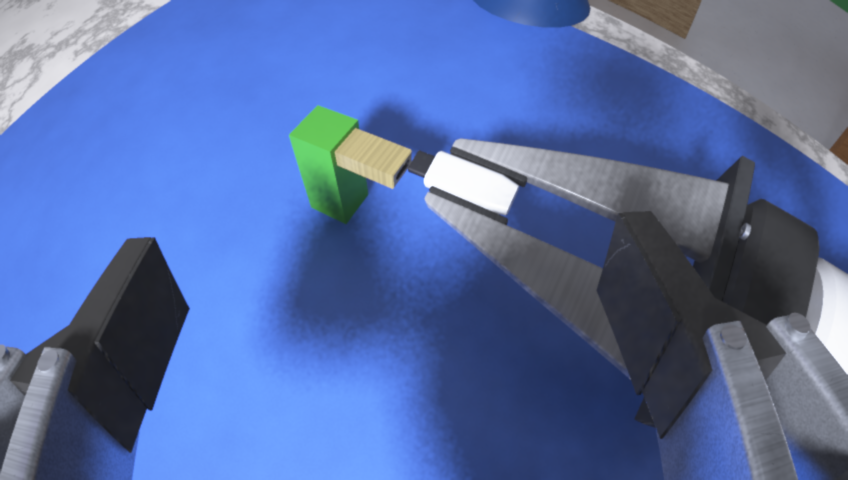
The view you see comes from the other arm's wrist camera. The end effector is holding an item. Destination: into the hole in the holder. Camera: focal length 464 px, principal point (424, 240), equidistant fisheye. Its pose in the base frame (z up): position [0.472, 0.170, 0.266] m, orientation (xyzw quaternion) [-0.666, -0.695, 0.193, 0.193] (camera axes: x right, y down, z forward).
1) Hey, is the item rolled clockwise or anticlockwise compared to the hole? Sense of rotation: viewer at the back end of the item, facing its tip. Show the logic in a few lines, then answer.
Across its tip, its midline runs from (407, 171) to (419, 150)
Matched to the hole, that would run from (407, 169) to (419, 152)
So it's rolled about 17° anticlockwise
Answer: Anticlockwise
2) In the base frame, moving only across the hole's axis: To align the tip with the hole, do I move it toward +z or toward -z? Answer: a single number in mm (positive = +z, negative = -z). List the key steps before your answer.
Move toward the bottom of the picture ≈ 4.0 mm, along [0.72, -0.35, -0.60]
Move further from the camera ≈ 1.5 mm, along [-0.54, 0.26, -0.80]
z: 4.0 × -0.6 + 1.5 × -0.8 = -3.6 mm
Answer: -3.6
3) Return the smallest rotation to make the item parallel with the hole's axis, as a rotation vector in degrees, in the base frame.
[-1, 1, 0]
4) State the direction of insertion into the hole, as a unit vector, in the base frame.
[-0.44, -0.90, 0.00]
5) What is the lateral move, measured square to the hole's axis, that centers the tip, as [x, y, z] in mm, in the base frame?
[2.1, -1.0, -3.6]
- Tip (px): (413, 160)
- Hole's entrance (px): (402, 169)
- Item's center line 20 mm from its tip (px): (469, 182)
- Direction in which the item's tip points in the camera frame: [-0.88, -0.39, 0.27]
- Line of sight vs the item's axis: 70°
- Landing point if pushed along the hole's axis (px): (406, 157)
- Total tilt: 2°
